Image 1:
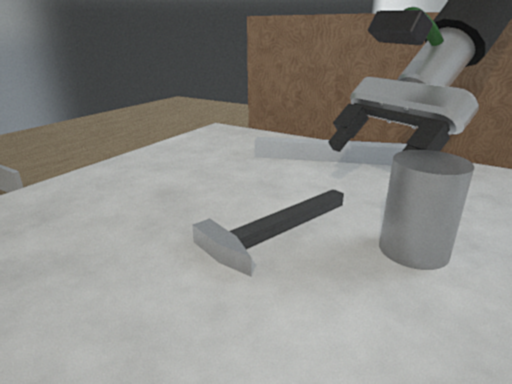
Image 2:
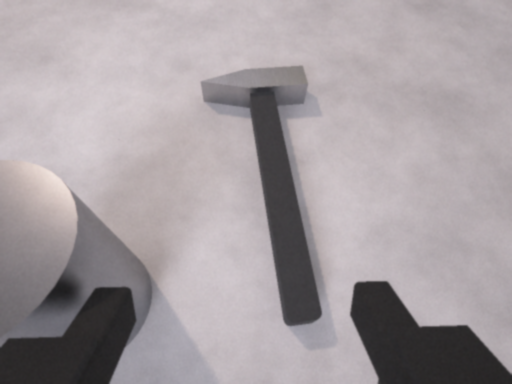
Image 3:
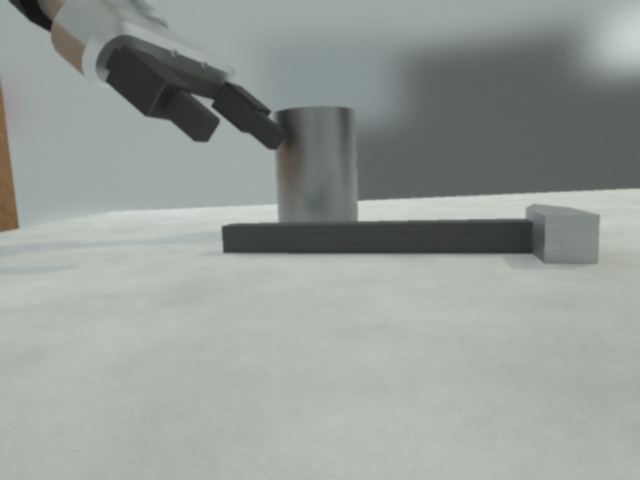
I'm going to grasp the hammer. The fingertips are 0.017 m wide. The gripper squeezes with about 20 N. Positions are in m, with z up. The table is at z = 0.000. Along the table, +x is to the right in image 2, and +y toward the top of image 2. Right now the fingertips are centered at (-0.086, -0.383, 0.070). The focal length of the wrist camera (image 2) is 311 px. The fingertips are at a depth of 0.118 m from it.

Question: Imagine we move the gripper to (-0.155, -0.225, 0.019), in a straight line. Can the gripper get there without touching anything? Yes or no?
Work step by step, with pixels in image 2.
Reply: Path of the gripper's tip: (244, 299) to (158, 96)
Height above the table: 0.070 m to 0.019 m
After 0.001 m, a finger hits the solid steel cylinder at (55, 308).
Answer: No
